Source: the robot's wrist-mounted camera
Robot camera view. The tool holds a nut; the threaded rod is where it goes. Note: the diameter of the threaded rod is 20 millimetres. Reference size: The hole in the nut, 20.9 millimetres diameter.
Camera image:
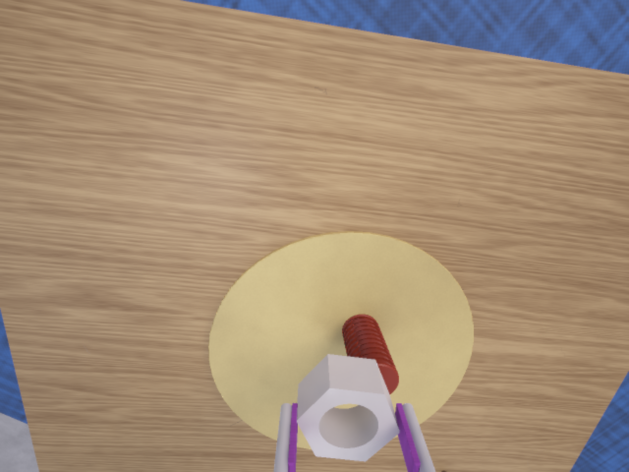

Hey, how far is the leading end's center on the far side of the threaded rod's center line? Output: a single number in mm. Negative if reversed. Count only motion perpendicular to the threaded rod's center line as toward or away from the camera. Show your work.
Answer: Leading end at (344, 388), threaded rod at (376, 383)
Gap along the axis ≈ 4.2 mm
Pushed straight on, it lands at (342, 380)
Its miss has a component of 10.0 px toward the camera
Scale that way ≈ 1.86 px/mm
Offset = 10.0 / 1.86 = 5.4 mm
Final answer: -5.4
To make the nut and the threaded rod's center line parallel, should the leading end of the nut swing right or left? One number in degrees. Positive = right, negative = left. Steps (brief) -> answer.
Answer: Leading end at (344, 388)
10 mm back along its center line: (346, 409)
If it were straight, that would be at (348, 410)
The difference has a component of 1.3 px left
At about 2.7 px/mm, that's 1.3 / 2.7 = 0.5 mm
Its back end leans asin(0.5 / 10) = 3° that way, so its leading end points right
Final answer: -3
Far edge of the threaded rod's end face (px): (380, 399)
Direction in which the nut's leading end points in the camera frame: [0.00, -0.33, 0.94]
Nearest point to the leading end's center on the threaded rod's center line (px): (379, 391)
